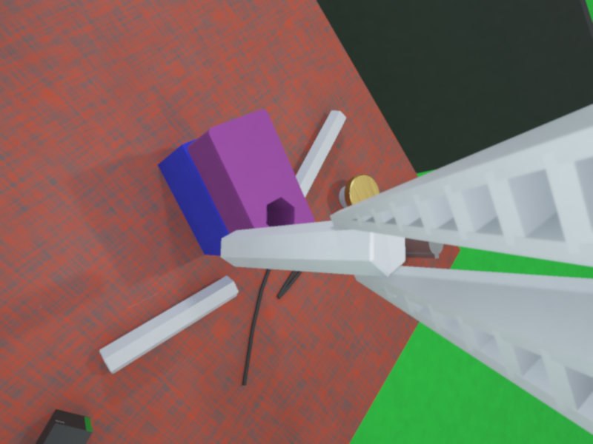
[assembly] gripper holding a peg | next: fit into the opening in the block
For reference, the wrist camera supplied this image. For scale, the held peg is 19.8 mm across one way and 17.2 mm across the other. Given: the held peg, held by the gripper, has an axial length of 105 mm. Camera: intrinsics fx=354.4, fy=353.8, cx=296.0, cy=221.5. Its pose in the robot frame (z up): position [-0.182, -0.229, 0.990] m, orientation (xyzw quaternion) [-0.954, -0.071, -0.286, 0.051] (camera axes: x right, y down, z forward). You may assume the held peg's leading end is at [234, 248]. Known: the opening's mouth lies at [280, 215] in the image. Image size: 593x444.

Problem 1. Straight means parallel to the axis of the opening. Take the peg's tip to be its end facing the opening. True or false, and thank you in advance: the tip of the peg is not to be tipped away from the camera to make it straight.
False
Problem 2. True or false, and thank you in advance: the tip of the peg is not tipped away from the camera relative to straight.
True
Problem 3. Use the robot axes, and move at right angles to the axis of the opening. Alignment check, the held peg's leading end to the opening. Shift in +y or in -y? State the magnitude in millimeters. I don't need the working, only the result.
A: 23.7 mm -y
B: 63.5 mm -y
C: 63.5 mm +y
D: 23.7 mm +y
D
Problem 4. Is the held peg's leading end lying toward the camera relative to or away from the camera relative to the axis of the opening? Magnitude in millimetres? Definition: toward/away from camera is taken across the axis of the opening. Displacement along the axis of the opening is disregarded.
32.5 mm toward
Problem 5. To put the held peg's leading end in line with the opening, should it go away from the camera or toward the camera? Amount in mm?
32.5 mm away
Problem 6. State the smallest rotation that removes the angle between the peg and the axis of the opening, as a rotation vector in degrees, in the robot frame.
[1, -4, 0]
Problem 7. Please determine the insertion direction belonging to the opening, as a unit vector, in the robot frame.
[0.00, 0.00, -1.00]
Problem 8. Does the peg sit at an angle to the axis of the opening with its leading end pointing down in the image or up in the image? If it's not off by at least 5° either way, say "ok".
ok
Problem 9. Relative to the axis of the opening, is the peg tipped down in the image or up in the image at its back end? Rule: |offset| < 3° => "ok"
ok
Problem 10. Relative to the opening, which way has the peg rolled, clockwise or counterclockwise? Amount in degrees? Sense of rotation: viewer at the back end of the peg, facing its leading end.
1.2° clockwise
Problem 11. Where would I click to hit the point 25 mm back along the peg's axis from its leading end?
[258, 248]
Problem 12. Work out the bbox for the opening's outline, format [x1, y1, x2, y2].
[266, 197, 294, 233]
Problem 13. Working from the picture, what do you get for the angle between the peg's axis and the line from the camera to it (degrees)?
27.6
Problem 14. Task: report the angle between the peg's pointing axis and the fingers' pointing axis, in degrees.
12.5
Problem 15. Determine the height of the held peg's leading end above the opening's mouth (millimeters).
2.1
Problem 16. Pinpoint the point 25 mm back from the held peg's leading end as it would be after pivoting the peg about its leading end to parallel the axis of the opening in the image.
[255, 248]
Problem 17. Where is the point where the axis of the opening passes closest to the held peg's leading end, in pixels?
[282, 215]
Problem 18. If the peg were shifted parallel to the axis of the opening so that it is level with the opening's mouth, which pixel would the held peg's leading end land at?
[233, 248]
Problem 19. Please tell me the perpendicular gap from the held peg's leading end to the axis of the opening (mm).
36.7
